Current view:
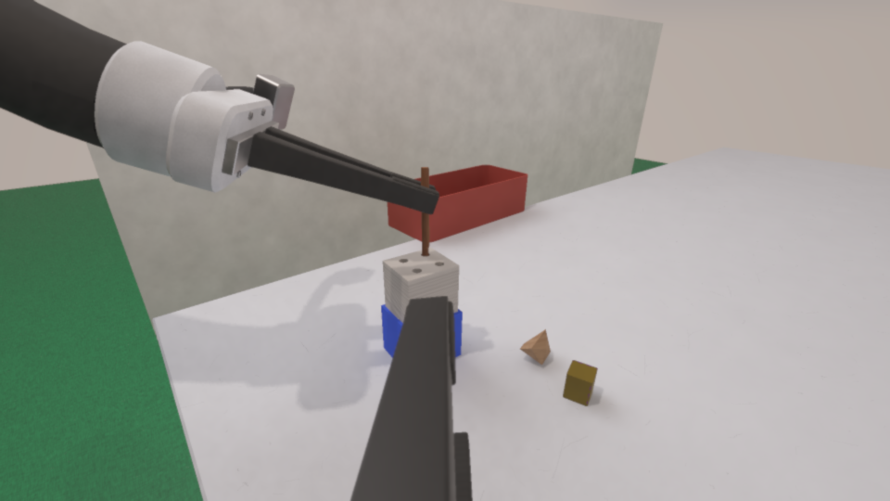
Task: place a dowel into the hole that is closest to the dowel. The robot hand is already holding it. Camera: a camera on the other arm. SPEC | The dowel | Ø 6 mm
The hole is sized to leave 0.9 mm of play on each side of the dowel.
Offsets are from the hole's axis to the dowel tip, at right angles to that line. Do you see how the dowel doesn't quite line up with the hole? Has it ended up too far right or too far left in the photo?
It's ended up too far right.
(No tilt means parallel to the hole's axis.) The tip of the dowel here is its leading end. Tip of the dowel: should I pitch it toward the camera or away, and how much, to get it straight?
Away, 8°
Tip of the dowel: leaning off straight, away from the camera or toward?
Toward
